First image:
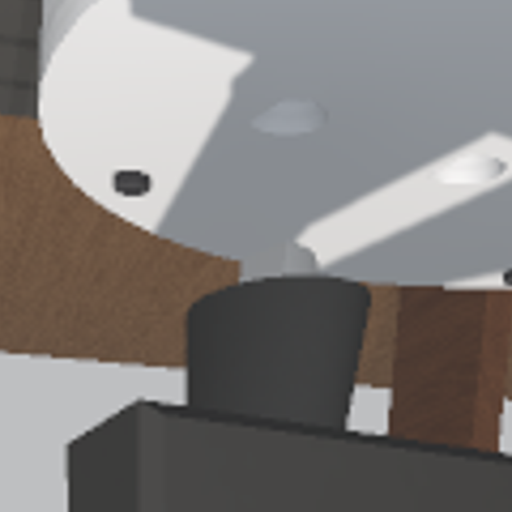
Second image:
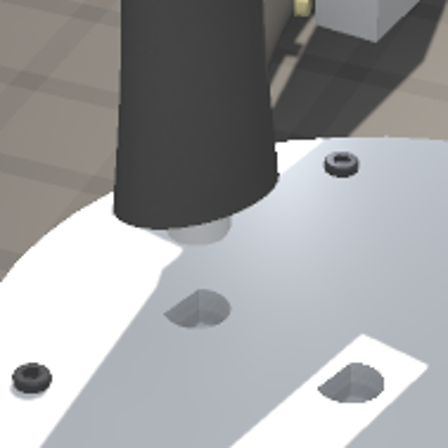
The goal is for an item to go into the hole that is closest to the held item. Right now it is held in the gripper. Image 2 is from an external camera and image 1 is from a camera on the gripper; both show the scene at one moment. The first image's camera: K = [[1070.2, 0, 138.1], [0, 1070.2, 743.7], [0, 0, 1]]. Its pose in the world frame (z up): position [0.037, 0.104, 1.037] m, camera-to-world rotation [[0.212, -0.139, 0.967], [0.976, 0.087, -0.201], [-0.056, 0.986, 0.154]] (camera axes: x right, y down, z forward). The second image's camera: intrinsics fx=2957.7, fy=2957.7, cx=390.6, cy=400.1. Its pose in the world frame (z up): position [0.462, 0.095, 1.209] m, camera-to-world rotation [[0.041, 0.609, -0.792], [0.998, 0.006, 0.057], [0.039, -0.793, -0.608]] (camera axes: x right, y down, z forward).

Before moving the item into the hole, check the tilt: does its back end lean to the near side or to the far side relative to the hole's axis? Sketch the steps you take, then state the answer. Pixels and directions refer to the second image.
Leading end at (197, 230)
20 mm back along its center line: (194, 85)
If it were straight, that would be at (197, 92)
The difference has a component of 8.1 px to the far side
At about 4.38 px/mm, that's 8.1 / 4.38 = 1.8 mm
Its back end leans asin(1.8 / 20) = 5° that way, so its leading end points to the near side
So: Far side
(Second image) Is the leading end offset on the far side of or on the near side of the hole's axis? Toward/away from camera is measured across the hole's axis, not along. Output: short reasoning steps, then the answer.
The second image: leading end at (197, 230), hole at (196, 308)
The first image: leading end at (280, 255), hole at (286, 117)
Let g be the gap along the axis, d the offset away from the second image's camera, and s the offset to the right in the second image
s ≈ 0.1 mm
In the second image it looks 9.6 mm out along the axis: 0.81 g + 0.58 d = 9.6
In the first image it looks 12.7 mm out along the axis: 0.93 g - 0.37 d - 0.04 s = 12.7
Solving: g = 13.0 mm, d = -1.6 mm
So: Near side
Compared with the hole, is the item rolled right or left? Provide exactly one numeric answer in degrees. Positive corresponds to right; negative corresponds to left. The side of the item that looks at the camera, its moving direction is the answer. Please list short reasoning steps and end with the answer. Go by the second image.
Across its leading end, its midline runs from (175, 240) to (220, 221)
Matched to the hole, that would run from (178, 242) to (216, 219)
So it's rolled about 10° left
So: -10
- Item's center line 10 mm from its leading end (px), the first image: (270, 351)
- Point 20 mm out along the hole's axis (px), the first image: (272, 319)
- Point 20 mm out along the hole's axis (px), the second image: (196, 176)
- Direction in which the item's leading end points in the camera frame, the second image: [-0.02, 0.85, 0.53]
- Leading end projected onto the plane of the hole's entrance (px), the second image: (197, 316)
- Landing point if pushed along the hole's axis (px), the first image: (289, 123)
